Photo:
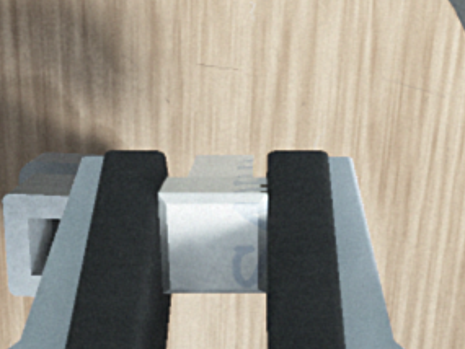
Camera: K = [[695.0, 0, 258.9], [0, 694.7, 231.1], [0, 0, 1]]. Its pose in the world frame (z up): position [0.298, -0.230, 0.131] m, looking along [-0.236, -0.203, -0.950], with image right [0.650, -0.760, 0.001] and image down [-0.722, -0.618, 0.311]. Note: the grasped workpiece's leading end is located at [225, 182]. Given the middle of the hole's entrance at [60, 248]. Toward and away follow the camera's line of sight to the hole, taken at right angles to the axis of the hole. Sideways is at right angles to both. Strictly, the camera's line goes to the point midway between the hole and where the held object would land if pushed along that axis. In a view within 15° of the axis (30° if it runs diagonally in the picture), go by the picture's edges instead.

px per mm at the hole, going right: 6.6
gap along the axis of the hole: 1.5 mm

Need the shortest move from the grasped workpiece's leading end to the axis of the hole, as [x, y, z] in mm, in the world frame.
[-25.3, 12.7, 0.0]

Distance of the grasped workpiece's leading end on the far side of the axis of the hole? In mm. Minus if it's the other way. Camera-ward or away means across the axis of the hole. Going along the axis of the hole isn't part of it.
-22.6
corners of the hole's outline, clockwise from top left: [27, 217], [89, 220], [91, 277], [30, 275]
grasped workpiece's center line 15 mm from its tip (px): [220, 210]
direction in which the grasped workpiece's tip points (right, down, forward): [0.00, -0.31, 0.95]
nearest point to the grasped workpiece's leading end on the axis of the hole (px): [57, 251]
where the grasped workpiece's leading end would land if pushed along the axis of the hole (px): [225, 180]

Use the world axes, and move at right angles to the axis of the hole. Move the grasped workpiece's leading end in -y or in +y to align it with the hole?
+y
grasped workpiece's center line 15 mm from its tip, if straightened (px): [220, 210]
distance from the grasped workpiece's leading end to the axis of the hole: 28.3 mm
